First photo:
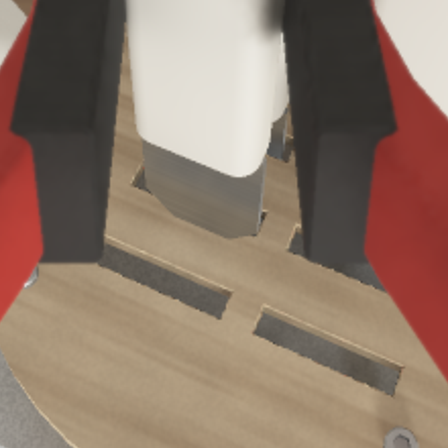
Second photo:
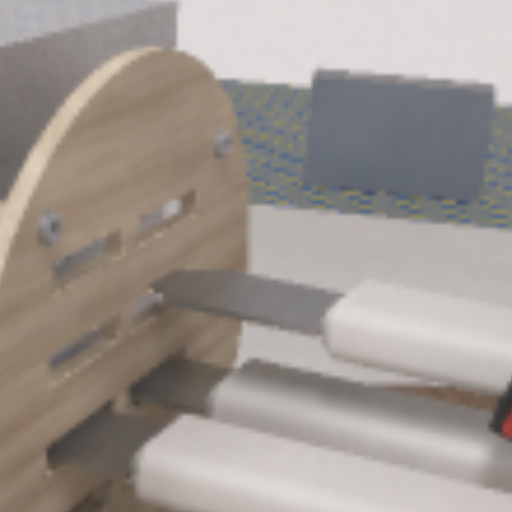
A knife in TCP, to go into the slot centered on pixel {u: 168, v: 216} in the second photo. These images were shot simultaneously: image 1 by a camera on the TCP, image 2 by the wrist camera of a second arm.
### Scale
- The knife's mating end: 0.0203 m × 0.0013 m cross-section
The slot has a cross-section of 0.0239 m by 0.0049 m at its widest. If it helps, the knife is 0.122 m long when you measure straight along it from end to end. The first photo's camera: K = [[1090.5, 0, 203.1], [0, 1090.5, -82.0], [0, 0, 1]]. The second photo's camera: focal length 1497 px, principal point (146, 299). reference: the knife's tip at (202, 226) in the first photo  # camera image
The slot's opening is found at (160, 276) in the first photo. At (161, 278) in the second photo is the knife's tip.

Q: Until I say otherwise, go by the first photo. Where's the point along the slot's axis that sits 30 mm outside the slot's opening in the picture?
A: (154, 200)
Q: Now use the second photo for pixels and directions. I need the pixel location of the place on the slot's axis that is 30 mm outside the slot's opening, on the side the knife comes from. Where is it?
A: (330, 247)
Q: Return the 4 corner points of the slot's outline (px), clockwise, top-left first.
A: (139, 219), (196, 189), (195, 214), (138, 247)
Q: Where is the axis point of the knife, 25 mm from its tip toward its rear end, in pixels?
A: (294, 306)
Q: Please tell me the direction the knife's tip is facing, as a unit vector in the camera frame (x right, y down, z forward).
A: [-0.90, -0.20, 0.39]
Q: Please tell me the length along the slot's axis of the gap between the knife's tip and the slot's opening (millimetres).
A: 1
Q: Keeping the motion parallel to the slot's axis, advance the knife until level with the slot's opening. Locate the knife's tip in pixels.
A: (157, 277)
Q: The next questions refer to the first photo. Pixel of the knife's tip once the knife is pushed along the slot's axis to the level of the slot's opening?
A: (202, 228)
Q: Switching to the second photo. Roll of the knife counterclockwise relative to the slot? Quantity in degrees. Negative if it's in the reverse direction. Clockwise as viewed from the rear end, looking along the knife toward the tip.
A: 0
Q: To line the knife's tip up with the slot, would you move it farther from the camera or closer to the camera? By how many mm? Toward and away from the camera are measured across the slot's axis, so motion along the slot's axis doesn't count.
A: 1 mm closer
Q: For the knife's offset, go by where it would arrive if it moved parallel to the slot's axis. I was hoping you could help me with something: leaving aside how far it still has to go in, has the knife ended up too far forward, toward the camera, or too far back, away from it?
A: back
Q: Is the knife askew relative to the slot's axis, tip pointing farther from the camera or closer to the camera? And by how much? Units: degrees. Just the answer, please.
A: 0°
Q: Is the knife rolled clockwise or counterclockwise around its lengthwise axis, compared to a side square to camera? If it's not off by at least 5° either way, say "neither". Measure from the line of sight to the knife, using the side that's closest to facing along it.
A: counterclockwise
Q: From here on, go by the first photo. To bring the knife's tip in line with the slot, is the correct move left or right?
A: left
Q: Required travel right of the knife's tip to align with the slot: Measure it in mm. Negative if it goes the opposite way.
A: -7
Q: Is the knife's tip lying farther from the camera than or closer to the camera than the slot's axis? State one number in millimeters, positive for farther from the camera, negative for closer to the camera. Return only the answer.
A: 8
